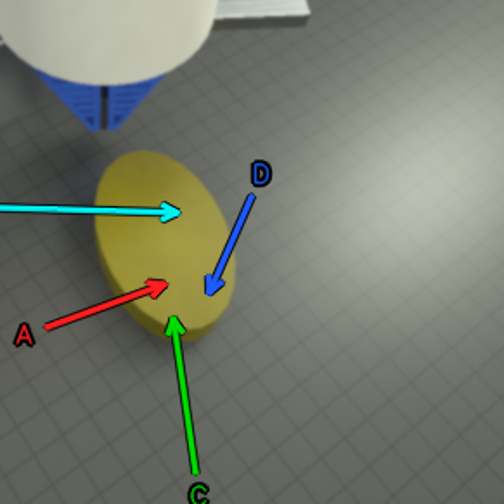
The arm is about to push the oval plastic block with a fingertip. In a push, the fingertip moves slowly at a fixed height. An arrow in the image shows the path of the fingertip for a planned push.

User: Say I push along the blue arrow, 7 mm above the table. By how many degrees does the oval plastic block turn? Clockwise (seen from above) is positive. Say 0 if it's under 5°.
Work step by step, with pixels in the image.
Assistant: The push goes from [251, 196] to [209, 292].
In the image, it goes mostly down.
The center of mass is at [161, 242].
The push's line passes right of the center of mass.
Pushing down, right of the center of mass, turns it clockwise.
Answer: 33
